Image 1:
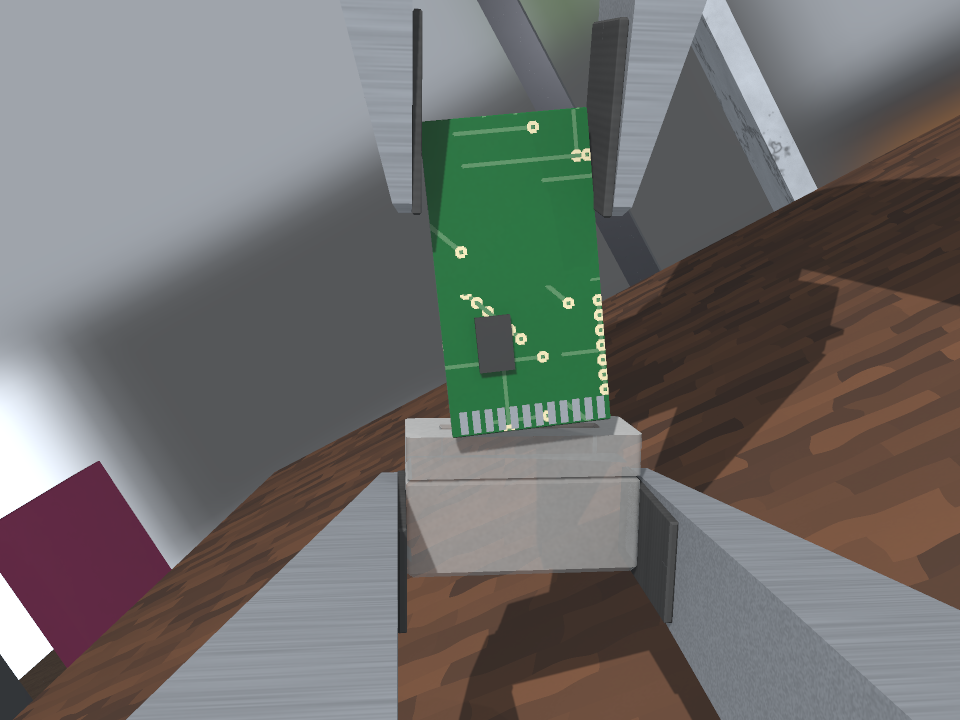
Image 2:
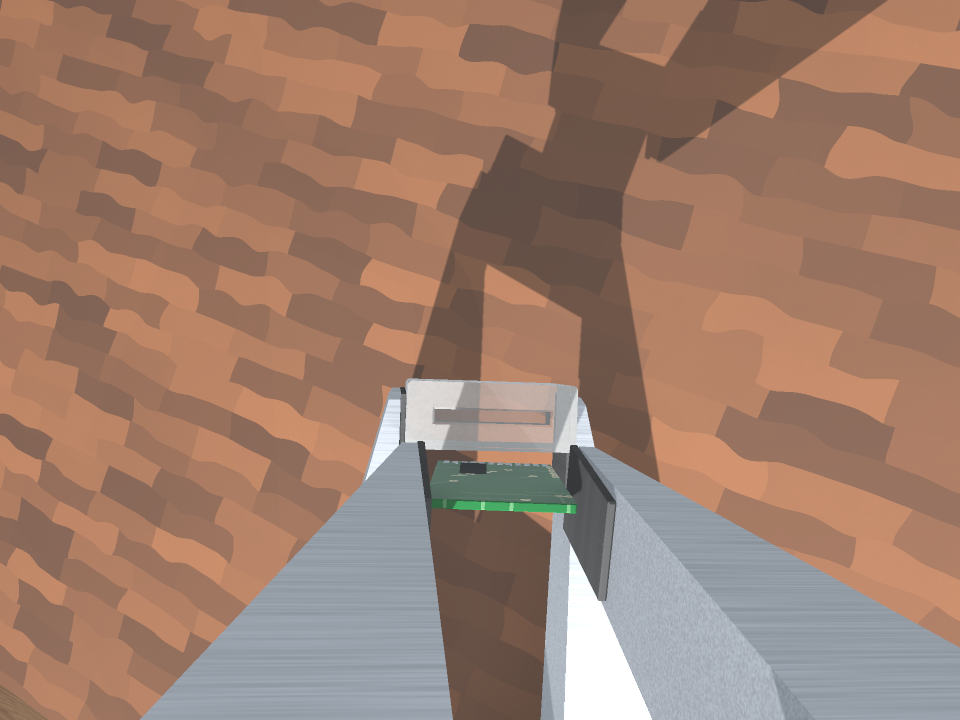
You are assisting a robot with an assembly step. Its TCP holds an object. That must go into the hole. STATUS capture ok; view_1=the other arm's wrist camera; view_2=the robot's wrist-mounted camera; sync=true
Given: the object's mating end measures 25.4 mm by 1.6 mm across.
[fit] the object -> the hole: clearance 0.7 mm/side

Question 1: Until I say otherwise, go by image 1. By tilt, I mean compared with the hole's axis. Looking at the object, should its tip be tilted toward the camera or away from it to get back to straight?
toward
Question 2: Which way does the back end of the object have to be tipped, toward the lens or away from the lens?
Away from the lens
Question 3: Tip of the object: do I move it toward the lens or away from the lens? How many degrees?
Toward the lens, 1.8°
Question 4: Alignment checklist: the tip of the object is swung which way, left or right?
right
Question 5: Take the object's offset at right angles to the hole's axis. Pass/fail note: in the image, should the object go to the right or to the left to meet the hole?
To the left
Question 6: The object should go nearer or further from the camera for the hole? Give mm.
Further, 10.7 mm.
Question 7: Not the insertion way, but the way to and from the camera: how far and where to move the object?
10.7 mm farther from the camera
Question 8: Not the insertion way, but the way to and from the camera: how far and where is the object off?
10.7 mm too close to the camera
